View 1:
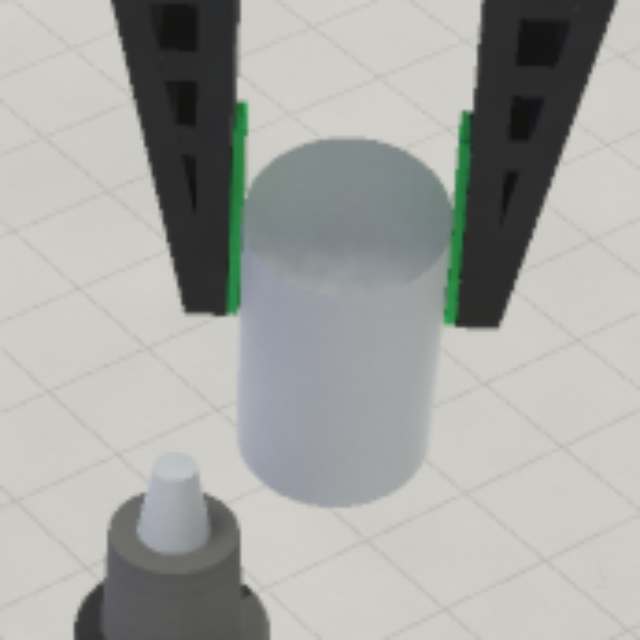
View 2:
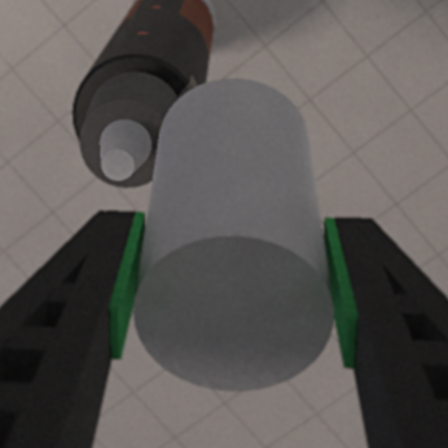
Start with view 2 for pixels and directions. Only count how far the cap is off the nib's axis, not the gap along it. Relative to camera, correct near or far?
Far

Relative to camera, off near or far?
Near

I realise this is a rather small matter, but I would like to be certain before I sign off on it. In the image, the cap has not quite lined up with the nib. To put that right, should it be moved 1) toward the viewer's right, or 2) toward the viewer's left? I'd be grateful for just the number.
2

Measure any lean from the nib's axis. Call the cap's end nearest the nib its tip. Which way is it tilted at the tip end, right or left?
left

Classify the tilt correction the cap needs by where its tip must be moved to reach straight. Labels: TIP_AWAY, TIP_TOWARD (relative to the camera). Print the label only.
TIP_AWAY

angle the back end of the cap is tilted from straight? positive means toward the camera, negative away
-12°

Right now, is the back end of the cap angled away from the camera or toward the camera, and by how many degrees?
Away from the camera, 12 degrees
